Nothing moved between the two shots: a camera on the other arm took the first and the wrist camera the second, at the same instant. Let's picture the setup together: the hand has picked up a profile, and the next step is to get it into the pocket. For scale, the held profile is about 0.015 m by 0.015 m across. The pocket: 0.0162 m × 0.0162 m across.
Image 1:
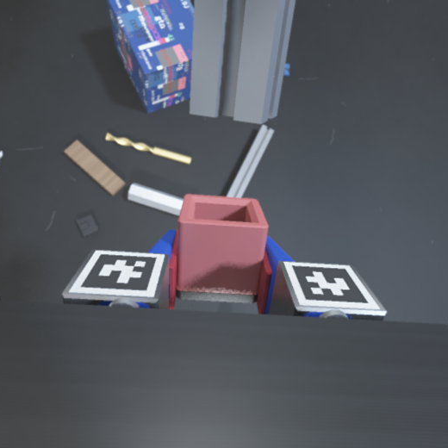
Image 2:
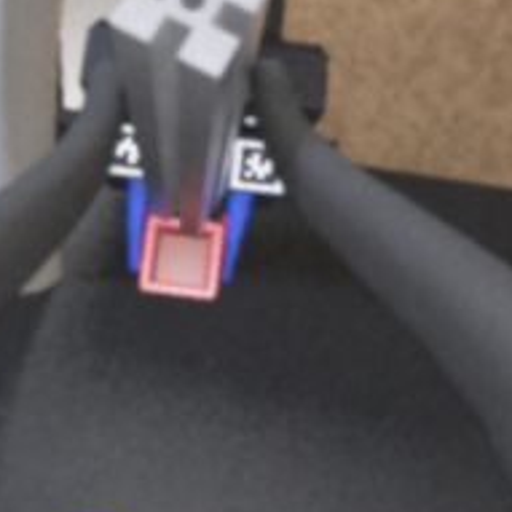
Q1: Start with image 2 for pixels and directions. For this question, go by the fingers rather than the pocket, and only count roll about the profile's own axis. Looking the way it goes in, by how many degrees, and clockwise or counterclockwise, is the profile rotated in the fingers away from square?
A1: It's rotated 29.1° clockwise away from square.
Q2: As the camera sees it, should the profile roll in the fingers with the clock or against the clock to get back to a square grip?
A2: against the clock
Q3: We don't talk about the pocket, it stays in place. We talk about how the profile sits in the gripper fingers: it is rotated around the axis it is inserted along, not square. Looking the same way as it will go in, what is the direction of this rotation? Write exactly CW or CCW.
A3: CW
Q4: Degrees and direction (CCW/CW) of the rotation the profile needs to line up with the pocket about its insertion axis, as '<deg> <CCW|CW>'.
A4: 21.4 CCW
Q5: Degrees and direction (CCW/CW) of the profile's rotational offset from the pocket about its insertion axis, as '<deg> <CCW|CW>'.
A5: 21.4 CW
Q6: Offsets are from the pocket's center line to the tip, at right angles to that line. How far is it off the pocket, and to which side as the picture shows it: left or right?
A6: 1 mm to the right
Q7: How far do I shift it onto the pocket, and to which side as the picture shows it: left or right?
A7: 1 mm to the left
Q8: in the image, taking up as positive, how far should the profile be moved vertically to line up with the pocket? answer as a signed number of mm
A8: -14 mm
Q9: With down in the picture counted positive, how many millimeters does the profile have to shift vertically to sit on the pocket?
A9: 14 mm
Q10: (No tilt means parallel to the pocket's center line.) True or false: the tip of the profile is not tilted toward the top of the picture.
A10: True
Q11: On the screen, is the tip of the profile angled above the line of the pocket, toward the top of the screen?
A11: No
